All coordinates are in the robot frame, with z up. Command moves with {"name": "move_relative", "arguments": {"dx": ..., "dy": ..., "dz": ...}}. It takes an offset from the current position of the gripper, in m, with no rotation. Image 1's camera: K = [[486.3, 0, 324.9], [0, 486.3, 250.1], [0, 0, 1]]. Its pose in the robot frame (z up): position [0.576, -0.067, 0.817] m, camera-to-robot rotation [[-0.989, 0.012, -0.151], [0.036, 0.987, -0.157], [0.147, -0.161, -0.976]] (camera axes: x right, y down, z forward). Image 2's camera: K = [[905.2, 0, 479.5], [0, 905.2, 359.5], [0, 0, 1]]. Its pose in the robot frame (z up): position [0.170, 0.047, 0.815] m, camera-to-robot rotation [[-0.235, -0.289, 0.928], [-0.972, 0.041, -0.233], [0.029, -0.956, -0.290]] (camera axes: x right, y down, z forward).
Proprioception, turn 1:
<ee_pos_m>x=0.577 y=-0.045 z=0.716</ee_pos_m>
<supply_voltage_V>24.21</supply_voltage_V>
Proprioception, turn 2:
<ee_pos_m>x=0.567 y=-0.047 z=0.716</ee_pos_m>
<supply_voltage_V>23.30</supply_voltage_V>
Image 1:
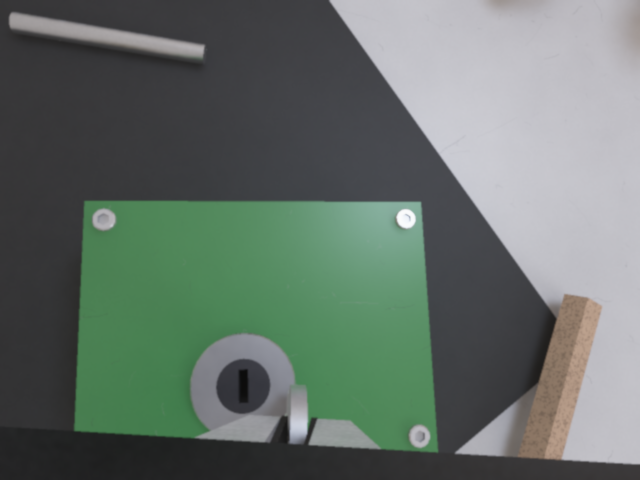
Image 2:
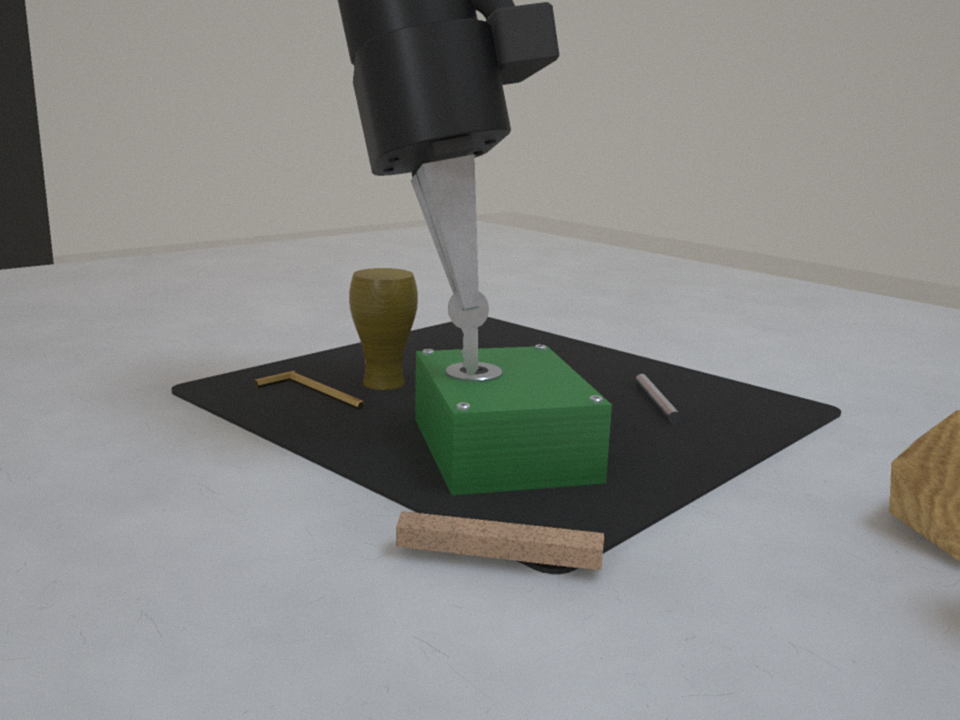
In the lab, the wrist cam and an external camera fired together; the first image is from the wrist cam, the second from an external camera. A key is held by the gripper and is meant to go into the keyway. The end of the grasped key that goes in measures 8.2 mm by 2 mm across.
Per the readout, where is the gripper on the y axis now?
-0.047
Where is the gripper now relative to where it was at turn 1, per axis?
x=-0.010 y=-0.002 z=0.000
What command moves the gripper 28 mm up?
{"name": "move_relative", "arguments": {"dx": 0.000, "dy": 0.000, "dz": 0.028}}
